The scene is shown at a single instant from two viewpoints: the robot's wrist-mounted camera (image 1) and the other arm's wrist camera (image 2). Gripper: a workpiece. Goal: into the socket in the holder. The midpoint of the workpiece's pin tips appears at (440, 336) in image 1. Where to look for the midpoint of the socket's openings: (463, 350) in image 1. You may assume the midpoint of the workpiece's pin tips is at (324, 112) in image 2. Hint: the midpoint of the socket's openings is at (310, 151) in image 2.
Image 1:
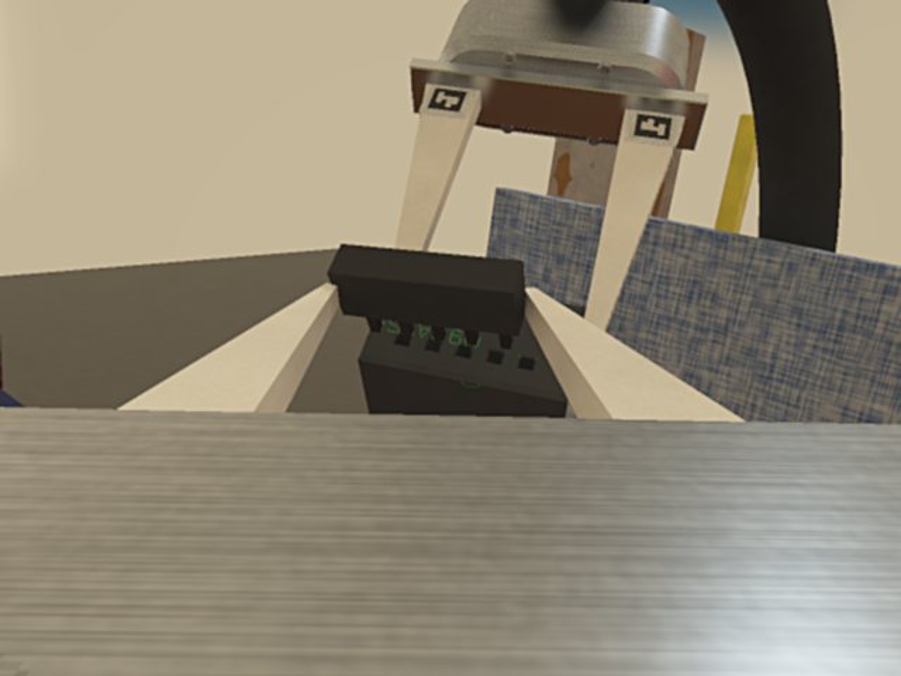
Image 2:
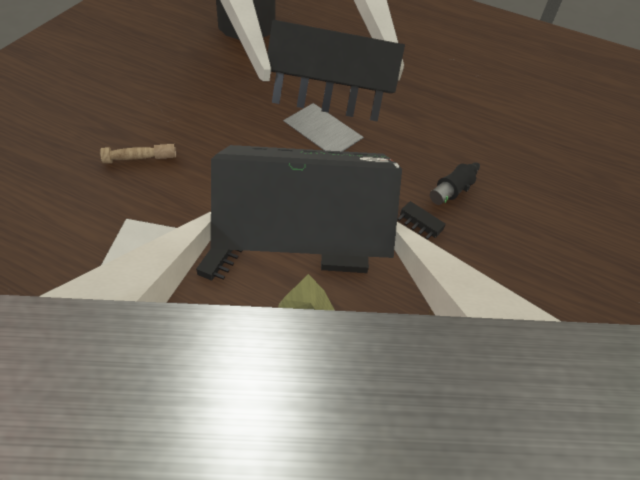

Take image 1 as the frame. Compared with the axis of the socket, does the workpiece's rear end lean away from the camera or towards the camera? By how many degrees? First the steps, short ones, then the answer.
Leading end at (440, 336)
20 mm back along its center line: (425, 279)
If it were straight, that would be at (436, 279)
The difference has a component of 1.3 px away from the camera
At about 3.5 px/mm, that's 1.3 / 3.5 = 0.4 mm
Its rear end leans asin(0.4 / 20) = 1° that way, so its leading end points towards the camera
=> 1° away

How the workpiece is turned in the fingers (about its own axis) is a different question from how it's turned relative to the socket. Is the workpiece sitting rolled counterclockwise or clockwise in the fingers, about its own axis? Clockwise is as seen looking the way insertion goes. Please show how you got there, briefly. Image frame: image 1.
Across its leading end, its midline runs from (372, 327) to (511, 345)
Square in the fingers, that would run from (368, 343) to (513, 329)
So it's rolled about 15° clockwise
=> Clockwise

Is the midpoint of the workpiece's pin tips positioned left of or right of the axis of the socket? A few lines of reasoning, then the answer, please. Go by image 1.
Leading end at (440, 336), socket at (463, 350)
Gap along the axis ≈ 12.3 mm
Pushed straight in, it lands at (442, 366)
Its miss has a component of 22.5 px left
Scale that way ≈ 4.01 px/mm
Offset = 22.5 / 4.01 = 5.6 mm
=> Left

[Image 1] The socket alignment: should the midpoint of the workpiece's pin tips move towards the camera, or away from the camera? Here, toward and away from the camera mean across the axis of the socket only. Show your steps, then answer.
Image 1: leading end at (440, 336), socket at (463, 350)
Image 2: leading end at (324, 112), socket at (310, 151)
Let g be the gap along the axis, d the offset away from image 1's camera, and s the offset to the right in image 1
s ≈ -5.6 mm
In image 1 it looks 3.4 mm out along the axis: 0.59 g + 0.8 d + 0.02 s = 3.4
In image 2 it looks 12.8 mm out along the axis: 1.0 g - 0.09 d - 0.03 s = 12.8
Solving: g = 12.2 mm, d = -4.6 mm
=> Away

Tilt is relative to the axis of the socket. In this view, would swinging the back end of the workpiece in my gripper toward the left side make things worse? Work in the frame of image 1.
Yes

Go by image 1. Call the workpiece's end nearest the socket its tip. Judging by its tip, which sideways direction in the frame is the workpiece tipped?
Right

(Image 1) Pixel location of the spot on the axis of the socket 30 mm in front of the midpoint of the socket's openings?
(462, 269)

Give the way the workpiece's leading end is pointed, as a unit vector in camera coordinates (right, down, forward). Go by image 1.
[0.15, 0.61, 0.78]

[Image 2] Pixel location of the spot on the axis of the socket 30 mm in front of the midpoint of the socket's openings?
(315, 51)

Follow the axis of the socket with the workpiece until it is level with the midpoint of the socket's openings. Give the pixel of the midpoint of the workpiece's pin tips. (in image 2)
(322, 150)
